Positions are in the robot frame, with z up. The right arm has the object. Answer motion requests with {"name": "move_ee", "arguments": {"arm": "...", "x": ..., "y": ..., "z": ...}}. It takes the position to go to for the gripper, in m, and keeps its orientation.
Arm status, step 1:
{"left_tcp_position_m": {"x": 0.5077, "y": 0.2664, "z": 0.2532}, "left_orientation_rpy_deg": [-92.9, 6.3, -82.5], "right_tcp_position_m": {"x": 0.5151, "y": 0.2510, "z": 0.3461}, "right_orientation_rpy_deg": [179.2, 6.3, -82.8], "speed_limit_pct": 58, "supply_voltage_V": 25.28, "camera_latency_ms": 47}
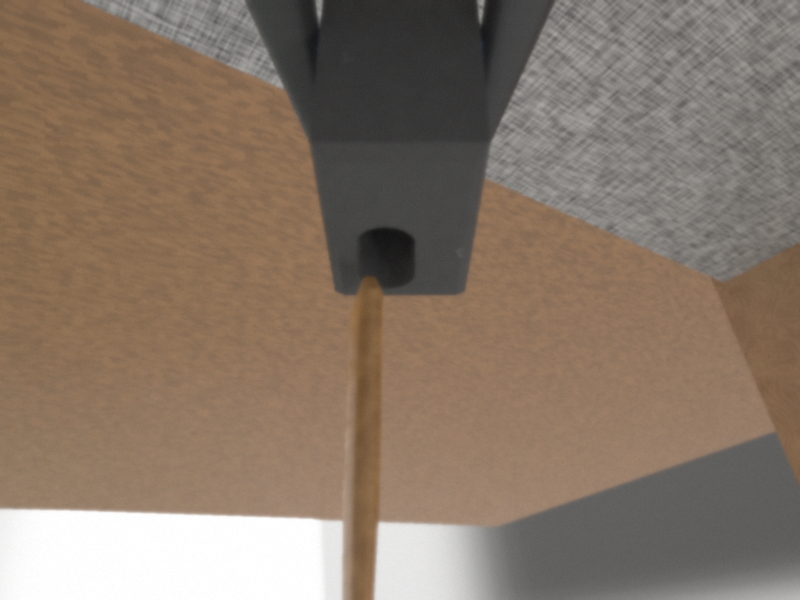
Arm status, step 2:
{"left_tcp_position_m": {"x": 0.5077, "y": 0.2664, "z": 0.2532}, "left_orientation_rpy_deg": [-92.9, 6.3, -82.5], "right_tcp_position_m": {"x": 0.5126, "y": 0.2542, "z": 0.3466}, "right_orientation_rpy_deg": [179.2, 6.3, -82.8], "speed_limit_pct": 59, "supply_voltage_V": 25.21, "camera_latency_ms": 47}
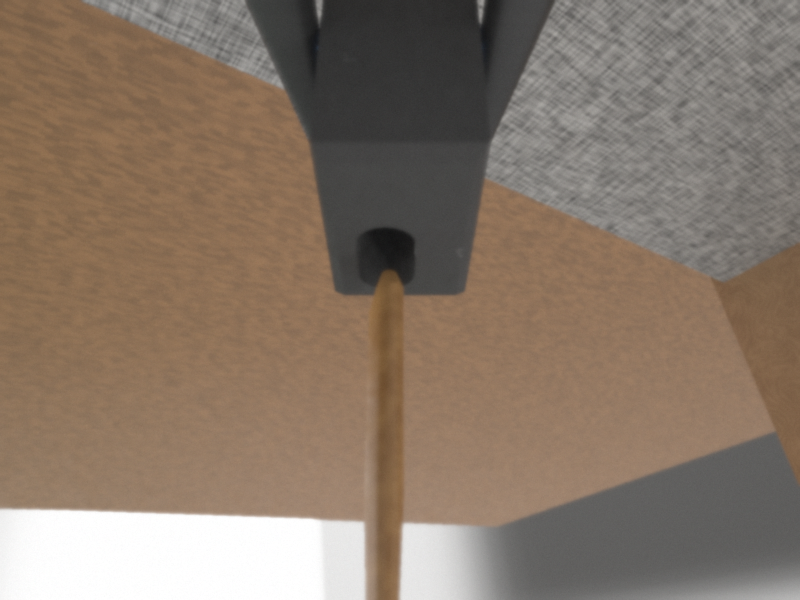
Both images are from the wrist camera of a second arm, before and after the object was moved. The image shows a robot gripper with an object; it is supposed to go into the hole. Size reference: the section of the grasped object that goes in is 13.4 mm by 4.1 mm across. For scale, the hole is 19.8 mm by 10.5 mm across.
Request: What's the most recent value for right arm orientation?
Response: [179.2, 6.3, -82.8]
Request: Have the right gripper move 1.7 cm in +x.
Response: {"name": "move_ee", "arguments": {"arm": "right", "x": 0.5296, "y": 0.2542, "z": 0.3466}}
